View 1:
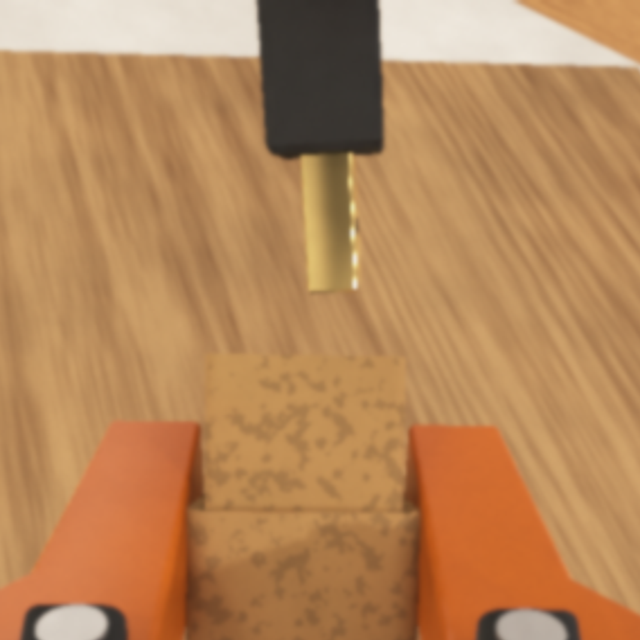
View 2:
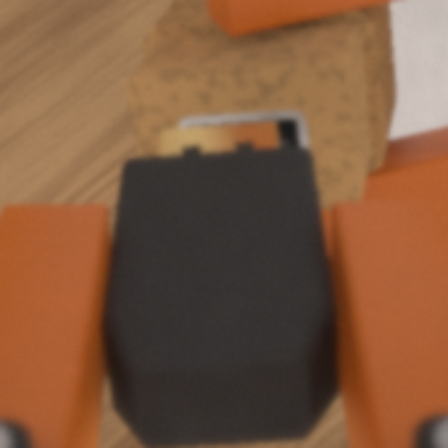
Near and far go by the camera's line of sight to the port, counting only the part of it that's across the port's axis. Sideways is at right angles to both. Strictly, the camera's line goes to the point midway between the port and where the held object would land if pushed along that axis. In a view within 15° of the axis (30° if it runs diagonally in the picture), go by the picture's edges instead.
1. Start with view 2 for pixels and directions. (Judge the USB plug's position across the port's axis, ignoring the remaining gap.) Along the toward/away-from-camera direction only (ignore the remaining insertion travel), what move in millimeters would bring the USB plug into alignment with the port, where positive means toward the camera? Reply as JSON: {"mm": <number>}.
{"mm": -2}
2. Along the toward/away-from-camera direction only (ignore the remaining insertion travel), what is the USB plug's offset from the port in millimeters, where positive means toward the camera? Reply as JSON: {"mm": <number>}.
{"mm": 2}
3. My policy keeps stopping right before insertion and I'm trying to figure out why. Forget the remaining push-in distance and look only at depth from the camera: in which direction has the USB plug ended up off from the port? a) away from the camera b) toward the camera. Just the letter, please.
b
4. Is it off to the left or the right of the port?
left
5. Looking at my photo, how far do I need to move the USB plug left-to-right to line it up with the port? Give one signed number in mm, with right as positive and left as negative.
+2 mm
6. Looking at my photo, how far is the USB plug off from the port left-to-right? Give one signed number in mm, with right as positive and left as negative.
-2 mm
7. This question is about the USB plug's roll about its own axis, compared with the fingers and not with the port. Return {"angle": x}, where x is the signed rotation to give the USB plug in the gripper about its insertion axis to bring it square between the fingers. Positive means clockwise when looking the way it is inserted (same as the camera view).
{"angle": 4}
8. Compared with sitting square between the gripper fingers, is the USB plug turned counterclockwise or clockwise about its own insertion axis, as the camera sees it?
Counterclockwise
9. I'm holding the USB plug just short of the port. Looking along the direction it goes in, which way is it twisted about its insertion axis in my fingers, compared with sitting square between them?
Counterclockwise
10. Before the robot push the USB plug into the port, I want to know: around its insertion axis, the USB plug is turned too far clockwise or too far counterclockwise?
Too far clockwise
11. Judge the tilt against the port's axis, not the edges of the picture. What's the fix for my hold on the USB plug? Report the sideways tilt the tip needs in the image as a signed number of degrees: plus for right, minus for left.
12°
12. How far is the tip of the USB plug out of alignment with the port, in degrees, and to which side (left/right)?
12 degrees, left
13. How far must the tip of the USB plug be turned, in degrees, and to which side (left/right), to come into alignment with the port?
12 degrees, right
